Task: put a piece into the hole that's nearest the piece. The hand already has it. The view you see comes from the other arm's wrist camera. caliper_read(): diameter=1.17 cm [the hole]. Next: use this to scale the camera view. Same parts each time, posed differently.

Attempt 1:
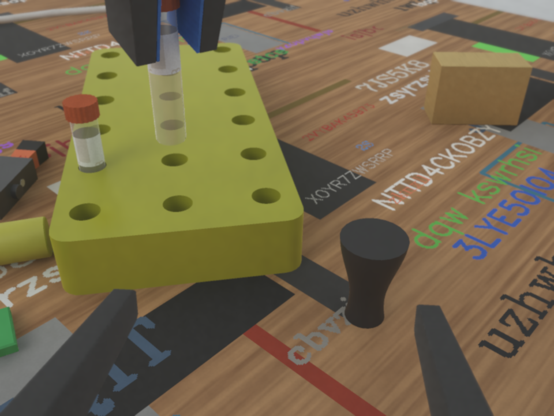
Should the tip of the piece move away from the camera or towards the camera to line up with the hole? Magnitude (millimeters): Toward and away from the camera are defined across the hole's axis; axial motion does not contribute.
Away, 0.2 mm
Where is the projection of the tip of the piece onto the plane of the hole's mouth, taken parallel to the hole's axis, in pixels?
(178, 203)
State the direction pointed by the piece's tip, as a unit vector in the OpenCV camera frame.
[-0.01, 0.83, 0.56]

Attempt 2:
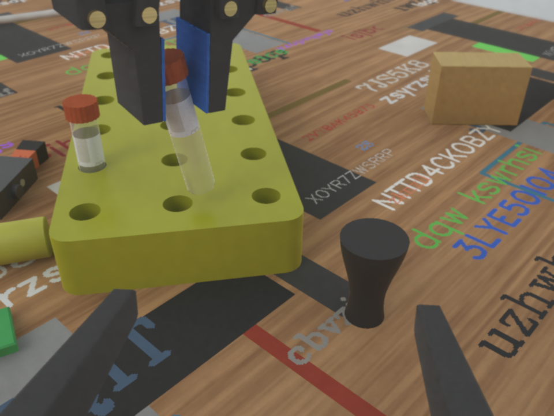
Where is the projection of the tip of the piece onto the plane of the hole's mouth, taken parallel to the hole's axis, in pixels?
(202, 202)
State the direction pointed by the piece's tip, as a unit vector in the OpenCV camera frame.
[0.15, 0.76, 0.64]

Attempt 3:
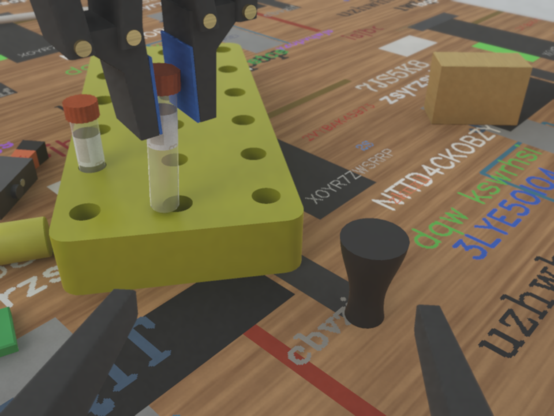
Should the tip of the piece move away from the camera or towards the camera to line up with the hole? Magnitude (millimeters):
Away, 2.8 mm
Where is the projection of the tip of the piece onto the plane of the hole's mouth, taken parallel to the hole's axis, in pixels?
(165, 208)
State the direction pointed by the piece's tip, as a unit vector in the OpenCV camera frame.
[-0.07, 0.84, 0.53]
